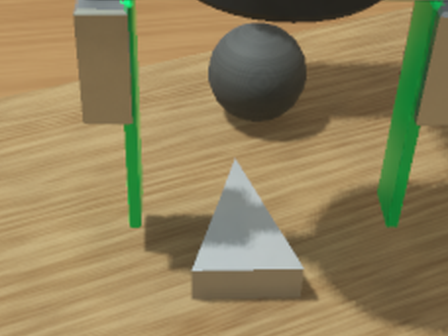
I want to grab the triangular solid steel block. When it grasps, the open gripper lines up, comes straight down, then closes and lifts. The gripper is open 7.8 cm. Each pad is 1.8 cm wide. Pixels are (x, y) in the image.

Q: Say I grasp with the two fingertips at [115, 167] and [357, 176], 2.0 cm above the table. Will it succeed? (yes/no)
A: no
